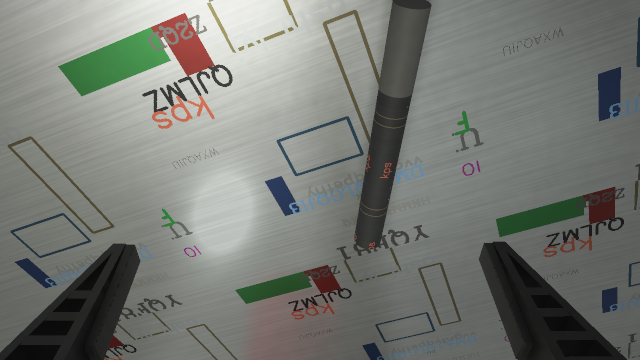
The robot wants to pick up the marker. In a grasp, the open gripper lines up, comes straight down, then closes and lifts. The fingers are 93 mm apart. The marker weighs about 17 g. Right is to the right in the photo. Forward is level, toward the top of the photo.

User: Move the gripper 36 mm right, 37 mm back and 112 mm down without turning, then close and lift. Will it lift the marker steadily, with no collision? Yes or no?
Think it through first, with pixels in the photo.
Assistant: Open fingertips: [291, 138] and [473, 138]
Their height above the table: 6 mm
Way in: clear.
The fingers overlap it by 10 mm from their tips.
Width at the pads: 15 mm
Once gripped, the pads press on it head-on.
Weight: about 17 g
Center of mass: [385, 142], 1 mm horizontally from the middle of where it's gripped
The pads can hold that.
Answer: Yes

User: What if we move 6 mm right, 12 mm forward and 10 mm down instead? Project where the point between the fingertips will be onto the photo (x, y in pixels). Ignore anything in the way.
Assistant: [331, 192]

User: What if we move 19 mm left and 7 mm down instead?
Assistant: [243, 233]

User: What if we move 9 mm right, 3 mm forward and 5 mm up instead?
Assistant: [347, 257]

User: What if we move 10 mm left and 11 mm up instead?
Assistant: [273, 284]

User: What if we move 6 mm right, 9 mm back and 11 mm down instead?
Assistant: [331, 245]

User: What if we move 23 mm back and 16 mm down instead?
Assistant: [311, 263]

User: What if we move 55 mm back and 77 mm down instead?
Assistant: [311, 211]
